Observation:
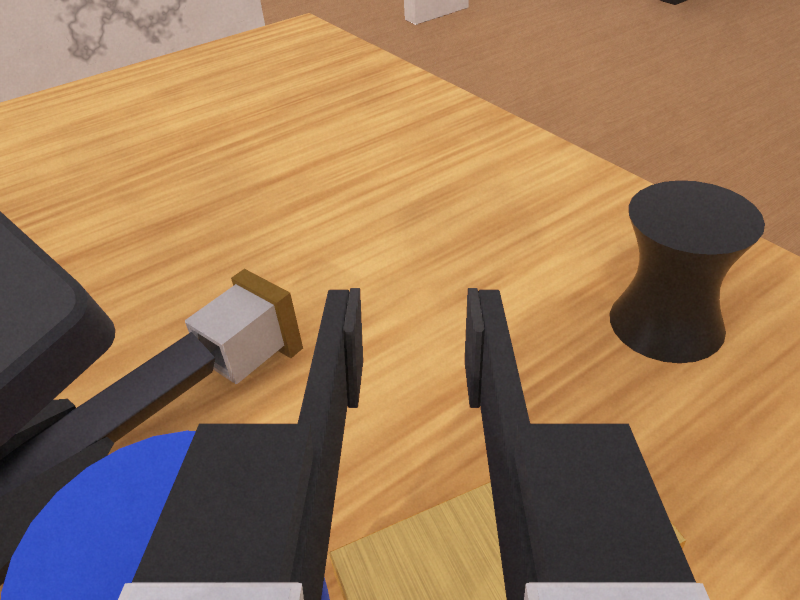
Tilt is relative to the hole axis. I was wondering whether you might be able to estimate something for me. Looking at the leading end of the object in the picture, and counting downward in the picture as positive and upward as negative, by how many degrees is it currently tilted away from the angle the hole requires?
+2°
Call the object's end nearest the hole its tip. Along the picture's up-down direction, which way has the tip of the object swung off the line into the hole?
Downward
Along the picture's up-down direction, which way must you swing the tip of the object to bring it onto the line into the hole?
Upward
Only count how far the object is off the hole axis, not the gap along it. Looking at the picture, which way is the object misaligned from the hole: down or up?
Up
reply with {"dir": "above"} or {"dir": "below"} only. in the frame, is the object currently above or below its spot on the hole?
{"dir": "above"}
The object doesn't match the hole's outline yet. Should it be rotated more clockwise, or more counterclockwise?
It should be rotated more counterclockwise.
